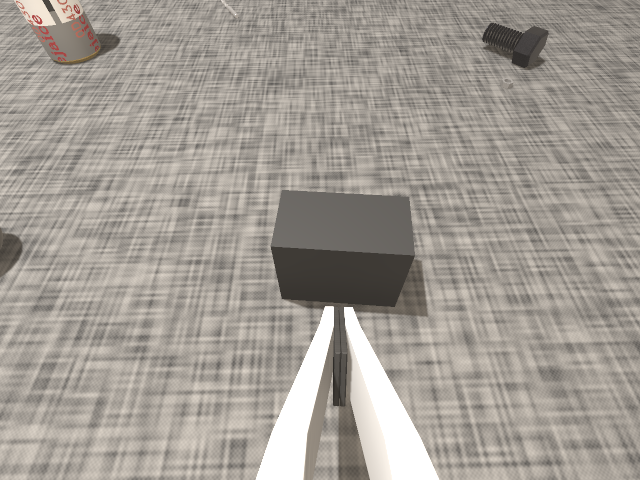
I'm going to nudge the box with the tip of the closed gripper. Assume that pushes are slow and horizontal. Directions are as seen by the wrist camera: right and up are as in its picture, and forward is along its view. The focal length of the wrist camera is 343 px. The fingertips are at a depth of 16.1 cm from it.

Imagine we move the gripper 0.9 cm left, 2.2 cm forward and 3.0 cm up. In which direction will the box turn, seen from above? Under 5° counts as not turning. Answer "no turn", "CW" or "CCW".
CW

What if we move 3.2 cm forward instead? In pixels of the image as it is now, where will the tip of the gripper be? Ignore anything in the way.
(335, 314)

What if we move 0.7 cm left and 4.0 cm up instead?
(323, 243)
